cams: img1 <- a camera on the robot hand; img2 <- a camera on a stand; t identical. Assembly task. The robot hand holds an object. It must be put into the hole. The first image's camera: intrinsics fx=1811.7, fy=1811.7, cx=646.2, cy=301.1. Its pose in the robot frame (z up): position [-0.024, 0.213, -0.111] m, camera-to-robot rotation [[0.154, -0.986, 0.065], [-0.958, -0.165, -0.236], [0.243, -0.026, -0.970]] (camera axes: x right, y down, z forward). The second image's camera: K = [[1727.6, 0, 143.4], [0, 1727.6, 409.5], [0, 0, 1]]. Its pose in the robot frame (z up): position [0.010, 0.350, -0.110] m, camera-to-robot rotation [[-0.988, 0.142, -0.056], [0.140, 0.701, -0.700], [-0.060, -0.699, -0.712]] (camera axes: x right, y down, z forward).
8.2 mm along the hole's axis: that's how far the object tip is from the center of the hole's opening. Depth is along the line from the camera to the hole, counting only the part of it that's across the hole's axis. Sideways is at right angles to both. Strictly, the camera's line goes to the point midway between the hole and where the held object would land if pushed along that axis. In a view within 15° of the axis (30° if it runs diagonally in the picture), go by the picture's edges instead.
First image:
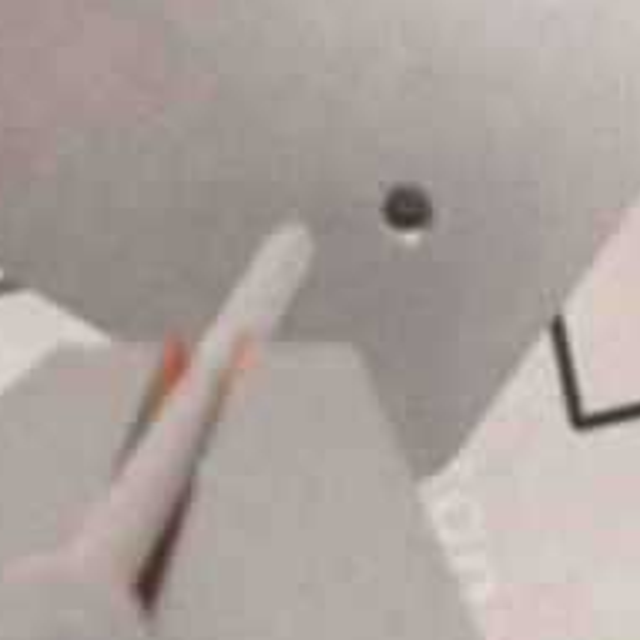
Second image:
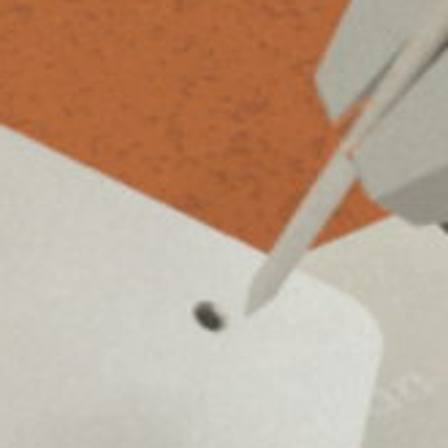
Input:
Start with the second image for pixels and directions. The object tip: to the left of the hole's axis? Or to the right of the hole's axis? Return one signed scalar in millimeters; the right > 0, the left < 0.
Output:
3
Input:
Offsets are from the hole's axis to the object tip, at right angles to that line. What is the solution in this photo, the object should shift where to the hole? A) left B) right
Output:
A
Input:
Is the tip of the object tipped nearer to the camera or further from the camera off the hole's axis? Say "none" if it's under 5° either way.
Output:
none
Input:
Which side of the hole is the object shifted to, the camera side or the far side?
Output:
The camera side, 5 mm.
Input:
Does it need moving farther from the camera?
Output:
Yes.
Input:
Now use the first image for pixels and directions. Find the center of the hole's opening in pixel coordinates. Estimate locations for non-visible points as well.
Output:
(404, 212)
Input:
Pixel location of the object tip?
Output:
(302, 227)
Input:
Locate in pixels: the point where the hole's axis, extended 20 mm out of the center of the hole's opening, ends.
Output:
(366, 301)
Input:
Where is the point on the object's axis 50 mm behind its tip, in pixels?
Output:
(109, 554)
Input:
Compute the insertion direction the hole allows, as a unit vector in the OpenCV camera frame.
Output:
[0.00, -0.34, 0.94]
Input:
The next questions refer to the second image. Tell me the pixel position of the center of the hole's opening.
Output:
(210, 316)
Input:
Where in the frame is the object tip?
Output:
(245, 316)
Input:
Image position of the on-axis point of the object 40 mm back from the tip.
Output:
(412, 63)
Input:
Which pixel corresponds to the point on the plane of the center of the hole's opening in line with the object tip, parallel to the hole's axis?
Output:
(217, 358)
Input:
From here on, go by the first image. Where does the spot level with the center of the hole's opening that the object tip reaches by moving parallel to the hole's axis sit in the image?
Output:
(321, 194)
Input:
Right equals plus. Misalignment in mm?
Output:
-6 mm
